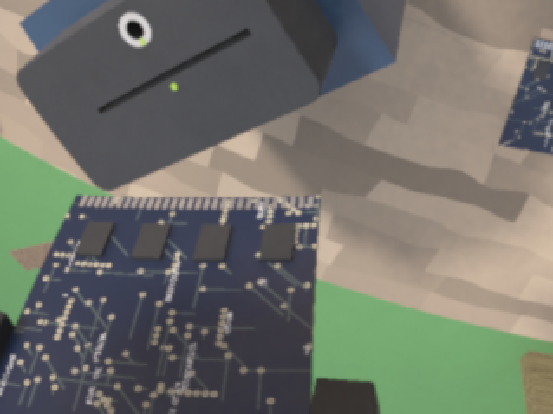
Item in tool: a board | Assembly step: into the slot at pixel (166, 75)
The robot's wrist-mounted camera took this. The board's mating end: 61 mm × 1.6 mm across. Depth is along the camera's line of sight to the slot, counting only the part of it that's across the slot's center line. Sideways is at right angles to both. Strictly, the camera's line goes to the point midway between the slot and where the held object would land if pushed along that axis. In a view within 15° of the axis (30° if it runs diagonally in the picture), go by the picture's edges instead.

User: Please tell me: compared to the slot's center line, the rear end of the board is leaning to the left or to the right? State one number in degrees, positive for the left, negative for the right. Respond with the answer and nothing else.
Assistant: -6

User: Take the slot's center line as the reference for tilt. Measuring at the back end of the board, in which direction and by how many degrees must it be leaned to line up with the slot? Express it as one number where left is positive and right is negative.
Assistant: +6°

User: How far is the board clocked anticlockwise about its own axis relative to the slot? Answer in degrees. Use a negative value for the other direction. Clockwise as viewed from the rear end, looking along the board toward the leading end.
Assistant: -27
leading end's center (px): (191, 199)
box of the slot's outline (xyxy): [97, 28, 250, 114]
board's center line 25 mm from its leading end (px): (167, 281)
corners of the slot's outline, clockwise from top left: (97, 108), (246, 28), (250, 35), (102, 114)
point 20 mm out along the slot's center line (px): (137, 113)

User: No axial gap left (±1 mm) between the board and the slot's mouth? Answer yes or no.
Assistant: no
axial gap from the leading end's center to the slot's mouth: 39.0 mm
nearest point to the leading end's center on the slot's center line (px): (105, 157)
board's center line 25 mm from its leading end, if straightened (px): (153, 278)
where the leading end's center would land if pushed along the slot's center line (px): (237, 109)
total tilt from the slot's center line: 7 degrees
